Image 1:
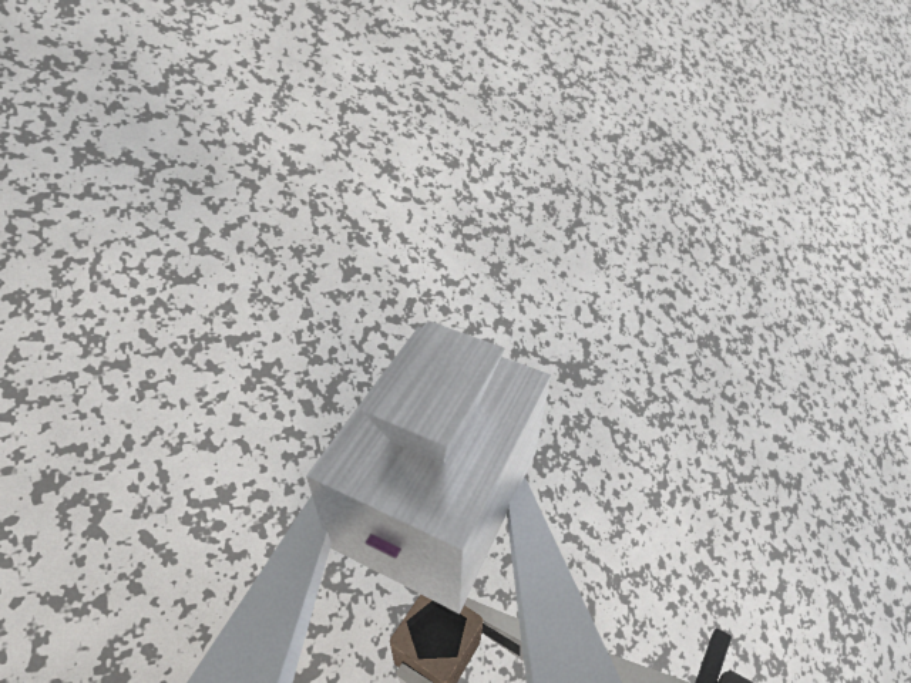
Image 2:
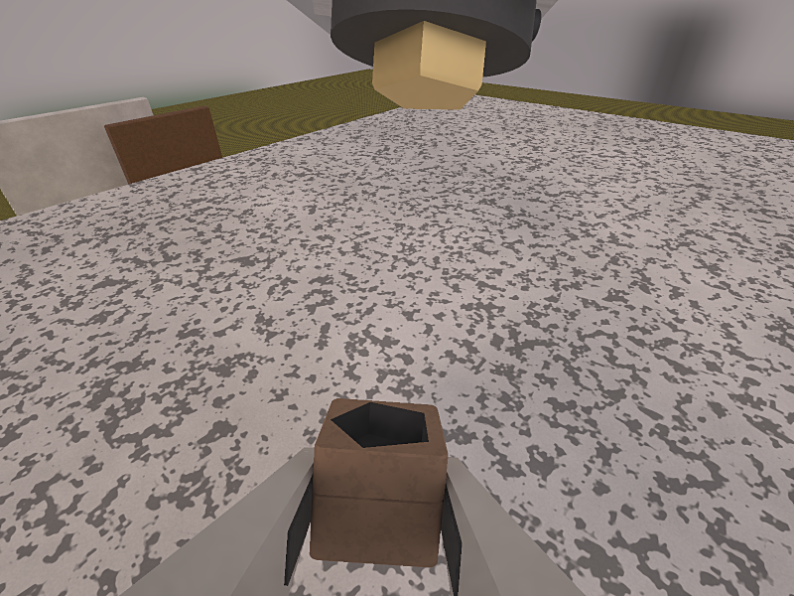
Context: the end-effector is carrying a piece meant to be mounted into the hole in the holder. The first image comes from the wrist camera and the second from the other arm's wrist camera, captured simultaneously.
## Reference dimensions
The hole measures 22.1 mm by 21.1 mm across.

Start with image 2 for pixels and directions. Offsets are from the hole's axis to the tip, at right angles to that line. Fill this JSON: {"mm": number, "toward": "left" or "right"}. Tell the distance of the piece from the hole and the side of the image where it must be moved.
{"mm": 3.9, "toward": "left"}
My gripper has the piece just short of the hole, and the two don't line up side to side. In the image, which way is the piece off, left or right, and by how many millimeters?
Right, 3.9 mm
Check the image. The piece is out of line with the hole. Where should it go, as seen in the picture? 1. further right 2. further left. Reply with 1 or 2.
2
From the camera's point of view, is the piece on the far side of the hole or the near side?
The far side
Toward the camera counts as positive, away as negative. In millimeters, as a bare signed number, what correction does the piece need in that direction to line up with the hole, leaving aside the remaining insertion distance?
1.4
